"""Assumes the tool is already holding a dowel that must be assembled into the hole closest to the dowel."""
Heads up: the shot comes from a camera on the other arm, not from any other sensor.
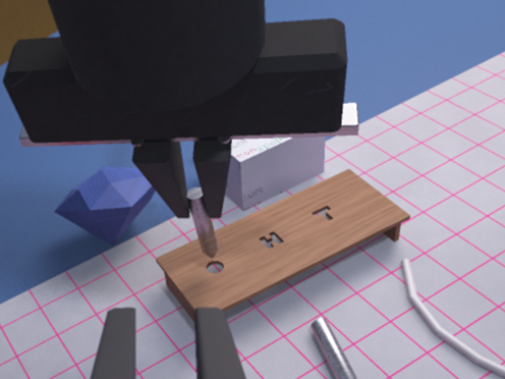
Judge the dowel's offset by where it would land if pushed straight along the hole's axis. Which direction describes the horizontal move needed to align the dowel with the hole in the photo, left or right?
Right
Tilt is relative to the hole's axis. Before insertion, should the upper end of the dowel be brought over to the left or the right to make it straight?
right
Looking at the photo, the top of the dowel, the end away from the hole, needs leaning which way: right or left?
right
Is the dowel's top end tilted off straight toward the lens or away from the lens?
Away from the lens, 2 degrees.
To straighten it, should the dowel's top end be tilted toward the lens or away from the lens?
Toward the lens, 2 degrees.
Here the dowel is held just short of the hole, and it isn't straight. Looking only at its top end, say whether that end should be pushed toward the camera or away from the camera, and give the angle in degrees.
Toward the camera, 2°
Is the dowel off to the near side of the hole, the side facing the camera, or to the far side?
near
